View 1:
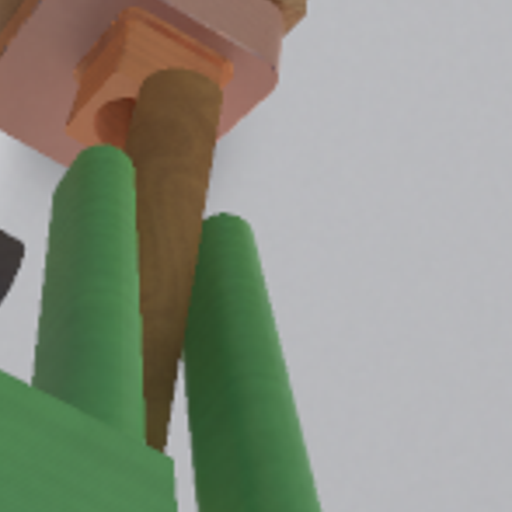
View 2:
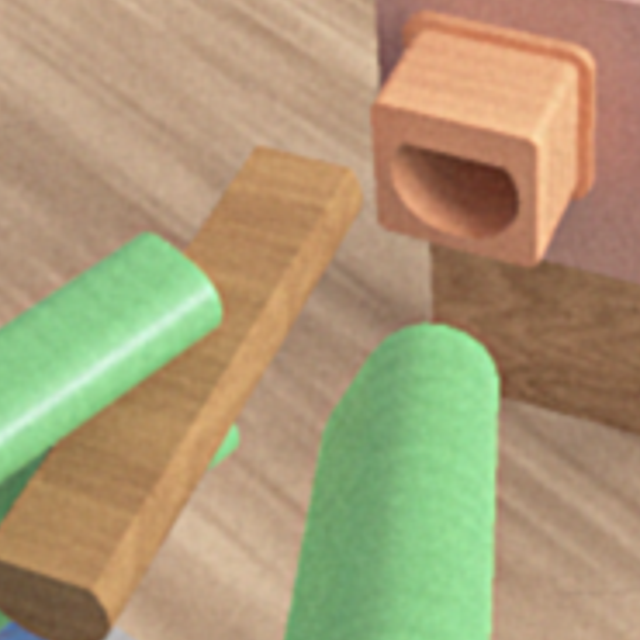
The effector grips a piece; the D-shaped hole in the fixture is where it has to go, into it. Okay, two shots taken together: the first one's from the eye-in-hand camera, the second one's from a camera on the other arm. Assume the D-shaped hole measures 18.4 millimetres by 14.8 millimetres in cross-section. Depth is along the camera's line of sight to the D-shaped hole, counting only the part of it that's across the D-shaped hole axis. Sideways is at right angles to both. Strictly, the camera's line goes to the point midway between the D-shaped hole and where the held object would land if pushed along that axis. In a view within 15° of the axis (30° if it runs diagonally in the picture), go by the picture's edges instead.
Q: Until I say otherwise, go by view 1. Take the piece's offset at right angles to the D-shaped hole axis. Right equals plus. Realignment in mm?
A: -7.2 mm
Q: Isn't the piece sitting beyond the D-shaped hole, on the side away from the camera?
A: No
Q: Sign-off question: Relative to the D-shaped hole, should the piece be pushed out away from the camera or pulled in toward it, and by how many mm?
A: Out away from the camera, 17.8 mm
